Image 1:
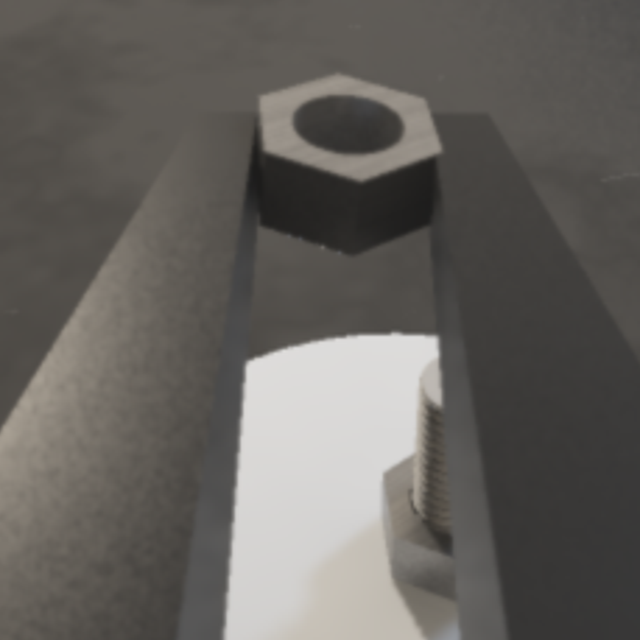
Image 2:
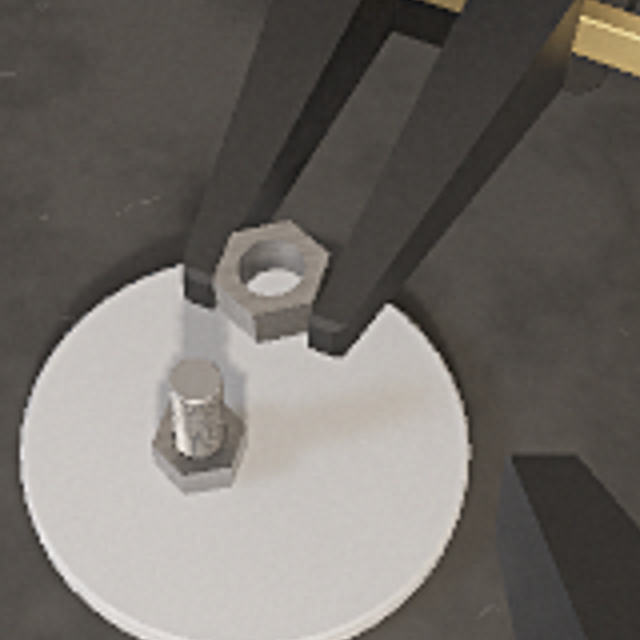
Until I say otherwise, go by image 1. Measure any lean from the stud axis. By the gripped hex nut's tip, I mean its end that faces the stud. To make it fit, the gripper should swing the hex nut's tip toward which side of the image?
Right
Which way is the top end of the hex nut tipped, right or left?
It's tipped right.
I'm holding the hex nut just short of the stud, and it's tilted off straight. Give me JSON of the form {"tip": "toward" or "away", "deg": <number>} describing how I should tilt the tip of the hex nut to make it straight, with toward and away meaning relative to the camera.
{"tip": "away", "deg": 3.5}
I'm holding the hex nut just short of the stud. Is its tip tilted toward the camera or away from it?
Toward the camera.
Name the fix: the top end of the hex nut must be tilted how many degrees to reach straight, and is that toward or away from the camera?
3.5 degrees toward the camera
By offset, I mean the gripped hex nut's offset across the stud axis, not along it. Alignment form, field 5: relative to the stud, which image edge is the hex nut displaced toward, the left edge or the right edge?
Left edge
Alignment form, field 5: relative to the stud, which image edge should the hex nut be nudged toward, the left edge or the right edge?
Right edge
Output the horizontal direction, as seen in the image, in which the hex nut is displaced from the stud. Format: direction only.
left
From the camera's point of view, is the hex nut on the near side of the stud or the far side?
The near side.
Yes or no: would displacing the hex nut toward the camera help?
No
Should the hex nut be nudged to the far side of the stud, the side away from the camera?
Yes
